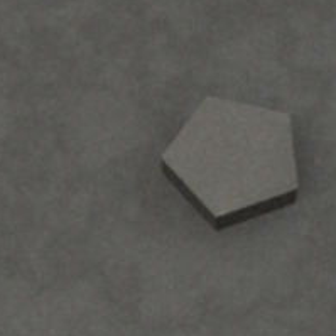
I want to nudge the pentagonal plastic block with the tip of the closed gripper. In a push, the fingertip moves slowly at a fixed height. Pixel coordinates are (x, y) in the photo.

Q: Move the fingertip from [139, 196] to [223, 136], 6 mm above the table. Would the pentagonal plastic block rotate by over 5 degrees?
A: Yes.
